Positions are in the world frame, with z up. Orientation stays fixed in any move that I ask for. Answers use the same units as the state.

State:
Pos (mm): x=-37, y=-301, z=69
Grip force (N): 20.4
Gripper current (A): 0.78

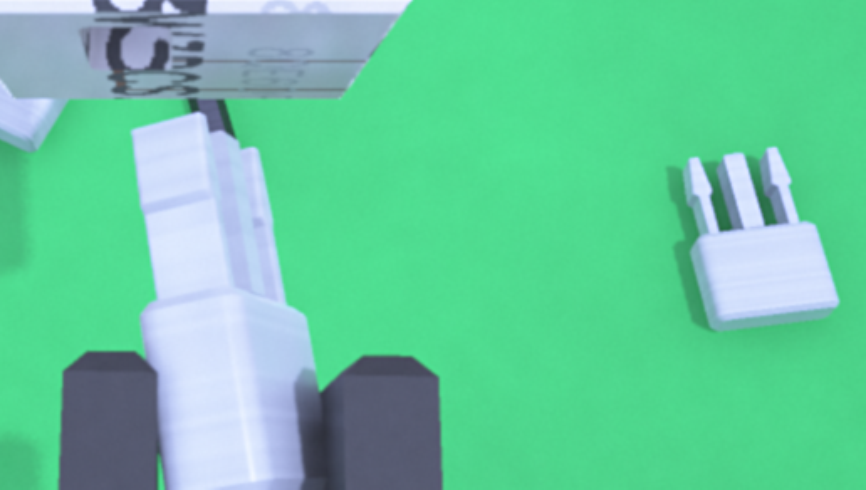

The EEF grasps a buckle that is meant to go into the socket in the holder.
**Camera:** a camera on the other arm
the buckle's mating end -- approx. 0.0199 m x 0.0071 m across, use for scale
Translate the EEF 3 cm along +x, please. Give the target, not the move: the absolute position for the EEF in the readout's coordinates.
x=-7, y=-301, z=69
